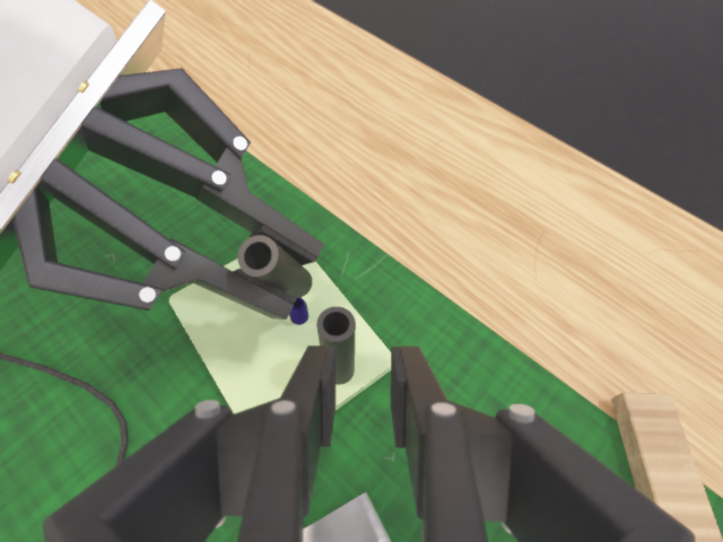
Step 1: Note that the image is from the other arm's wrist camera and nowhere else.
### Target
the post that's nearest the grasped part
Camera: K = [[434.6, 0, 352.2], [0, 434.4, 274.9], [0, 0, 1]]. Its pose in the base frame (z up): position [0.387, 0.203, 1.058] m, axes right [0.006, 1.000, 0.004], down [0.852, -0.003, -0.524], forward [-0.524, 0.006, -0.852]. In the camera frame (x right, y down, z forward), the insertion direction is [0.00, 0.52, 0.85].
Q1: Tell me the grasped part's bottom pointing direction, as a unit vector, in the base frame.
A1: [-0.34, 0.15, -0.93]
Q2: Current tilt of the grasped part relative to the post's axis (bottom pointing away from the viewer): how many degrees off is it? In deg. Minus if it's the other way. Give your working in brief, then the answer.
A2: Bottom at (297, 282)
30 mm back along its center line: (274, 267)
If it were straight, that would be at (288, 240)
The difference has a component of 19.9 px toward the viewer
At about 2.26 px/mm, that's 19.9 / 2.26 = 8.8 mm
Its back end leans asin(8.8 / 30) = 17° that way, so its bottom points away from the viewer
So: 17
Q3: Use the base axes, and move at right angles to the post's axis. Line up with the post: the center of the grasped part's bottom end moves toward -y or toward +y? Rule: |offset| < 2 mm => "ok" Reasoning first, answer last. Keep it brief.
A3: Move to the right ≈ -2.1 mm, along [-0.24, 0.97, 0.00]
Move away from the viewer ≈ -3.0 mm, along [-0.97, -0.24, 0.00]
y: -2.1 × 0.97 + -3.0 × -0.24 = -1.3 mm
So: ok
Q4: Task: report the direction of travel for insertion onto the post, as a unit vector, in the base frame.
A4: [0.00, 0.00, -1.00]
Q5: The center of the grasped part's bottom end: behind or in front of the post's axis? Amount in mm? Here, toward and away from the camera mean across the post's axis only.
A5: 3.0 mm behind
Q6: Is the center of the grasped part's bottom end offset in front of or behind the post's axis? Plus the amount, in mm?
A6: 3.0 mm behind
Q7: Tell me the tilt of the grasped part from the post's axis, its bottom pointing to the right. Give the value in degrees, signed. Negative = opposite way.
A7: 13
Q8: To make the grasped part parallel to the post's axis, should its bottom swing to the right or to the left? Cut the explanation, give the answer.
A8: left
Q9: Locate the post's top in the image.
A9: (296, 303)
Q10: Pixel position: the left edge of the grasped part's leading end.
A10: (281, 286)
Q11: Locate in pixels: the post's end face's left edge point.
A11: (288, 304)
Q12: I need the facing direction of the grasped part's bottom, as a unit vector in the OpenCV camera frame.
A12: [0.14, 0.20, 0.97]
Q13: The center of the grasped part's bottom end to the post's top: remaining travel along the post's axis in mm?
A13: 12.2 mm
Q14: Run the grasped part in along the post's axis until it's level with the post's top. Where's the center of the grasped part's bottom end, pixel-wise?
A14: (299, 296)
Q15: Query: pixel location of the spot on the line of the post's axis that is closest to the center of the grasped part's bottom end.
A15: (293, 289)
